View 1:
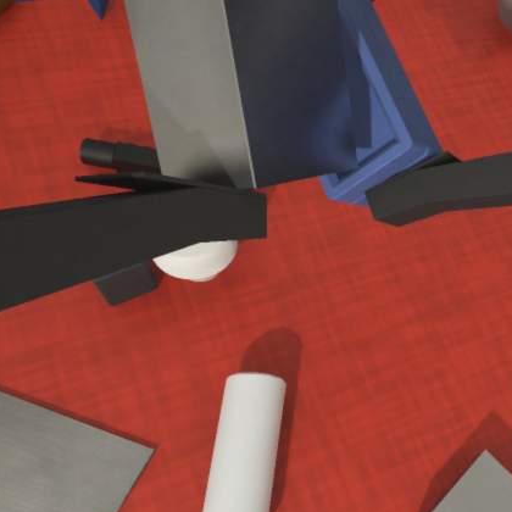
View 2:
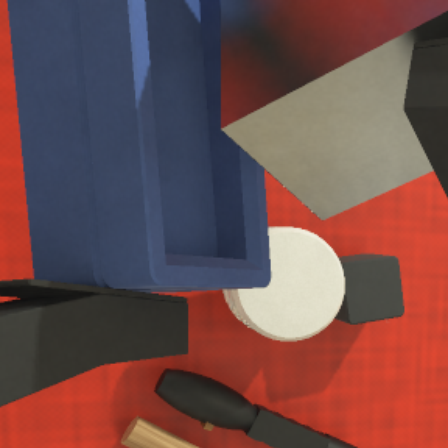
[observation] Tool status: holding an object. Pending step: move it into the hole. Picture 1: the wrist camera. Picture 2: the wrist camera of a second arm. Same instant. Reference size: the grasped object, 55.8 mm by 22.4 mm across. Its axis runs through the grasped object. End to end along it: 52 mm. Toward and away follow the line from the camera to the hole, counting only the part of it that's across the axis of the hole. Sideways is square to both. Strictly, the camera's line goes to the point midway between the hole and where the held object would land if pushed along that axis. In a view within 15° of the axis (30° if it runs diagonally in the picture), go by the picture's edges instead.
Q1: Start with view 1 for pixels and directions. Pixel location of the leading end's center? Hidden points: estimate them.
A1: (309, 69)

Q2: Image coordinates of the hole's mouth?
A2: (327, 81)

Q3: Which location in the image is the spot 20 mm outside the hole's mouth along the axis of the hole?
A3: (282, 58)

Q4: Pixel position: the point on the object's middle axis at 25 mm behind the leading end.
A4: (258, 62)

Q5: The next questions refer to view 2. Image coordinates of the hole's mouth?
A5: (206, 85)

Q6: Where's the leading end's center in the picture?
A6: (268, 43)

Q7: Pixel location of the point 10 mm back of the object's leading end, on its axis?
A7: (321, 14)

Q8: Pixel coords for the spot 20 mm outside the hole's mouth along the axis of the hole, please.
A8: (312, 70)

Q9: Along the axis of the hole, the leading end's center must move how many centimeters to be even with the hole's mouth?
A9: 1.4 cm

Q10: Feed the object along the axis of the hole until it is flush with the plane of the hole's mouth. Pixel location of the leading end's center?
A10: (191, 55)

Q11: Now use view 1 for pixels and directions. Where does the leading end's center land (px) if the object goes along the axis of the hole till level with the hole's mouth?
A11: (340, 85)

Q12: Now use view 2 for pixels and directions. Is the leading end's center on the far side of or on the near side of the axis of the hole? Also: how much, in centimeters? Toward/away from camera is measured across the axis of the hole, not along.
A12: 0.2 cm to the near side

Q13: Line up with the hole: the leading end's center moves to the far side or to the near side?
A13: far side

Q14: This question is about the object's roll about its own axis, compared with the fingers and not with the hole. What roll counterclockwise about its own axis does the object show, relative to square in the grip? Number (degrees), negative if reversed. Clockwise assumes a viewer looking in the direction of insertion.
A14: 1.2

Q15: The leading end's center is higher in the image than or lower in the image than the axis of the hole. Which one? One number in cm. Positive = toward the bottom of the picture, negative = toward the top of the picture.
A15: -0.5

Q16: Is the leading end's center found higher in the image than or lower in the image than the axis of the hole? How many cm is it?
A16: 0.5 cm higher

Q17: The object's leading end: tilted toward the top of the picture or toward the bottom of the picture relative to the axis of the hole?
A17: down

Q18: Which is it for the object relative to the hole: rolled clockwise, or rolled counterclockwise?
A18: clockwise

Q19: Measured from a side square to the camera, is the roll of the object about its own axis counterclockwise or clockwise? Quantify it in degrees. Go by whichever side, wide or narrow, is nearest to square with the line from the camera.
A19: 33.1° counterclockwise
